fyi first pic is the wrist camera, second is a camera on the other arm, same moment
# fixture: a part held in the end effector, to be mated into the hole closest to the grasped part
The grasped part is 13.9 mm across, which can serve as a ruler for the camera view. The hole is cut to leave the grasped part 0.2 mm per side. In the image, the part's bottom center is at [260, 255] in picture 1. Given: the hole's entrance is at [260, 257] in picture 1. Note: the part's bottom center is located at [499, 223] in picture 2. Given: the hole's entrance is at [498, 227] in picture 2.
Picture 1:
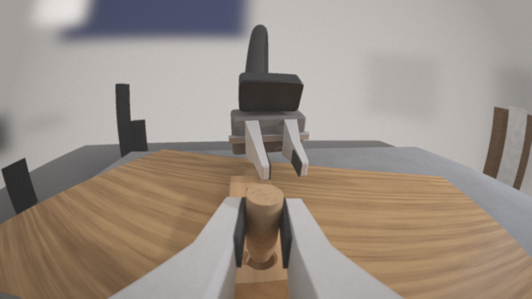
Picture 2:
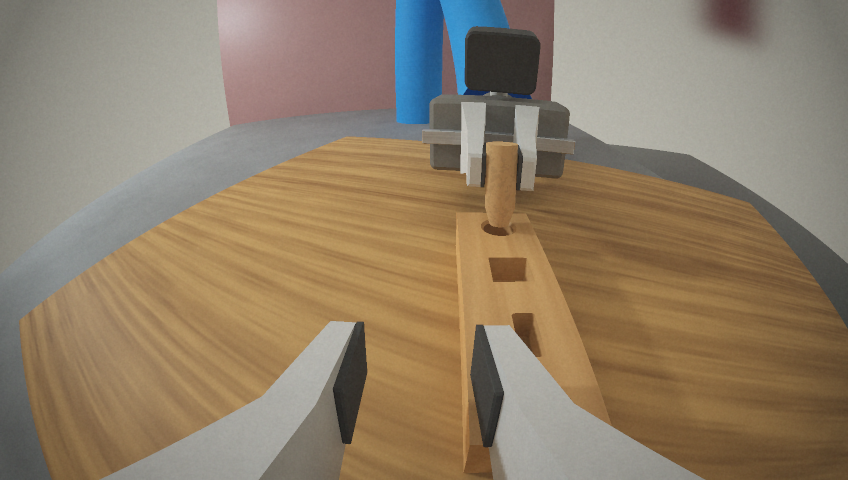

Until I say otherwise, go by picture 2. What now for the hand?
Tilt the part's back end 2 degrees to the right and 6 degrees toward the viewer, pivoting on its bottom. Then slide it straight in.
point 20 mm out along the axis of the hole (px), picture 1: [260, 227]
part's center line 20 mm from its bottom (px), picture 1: [262, 227]
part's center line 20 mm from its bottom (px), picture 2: [500, 182]
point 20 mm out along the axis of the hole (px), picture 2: [502, 187]
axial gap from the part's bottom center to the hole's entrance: 0.17 cm
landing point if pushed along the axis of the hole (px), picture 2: [498, 226]
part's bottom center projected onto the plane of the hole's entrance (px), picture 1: [260, 257]
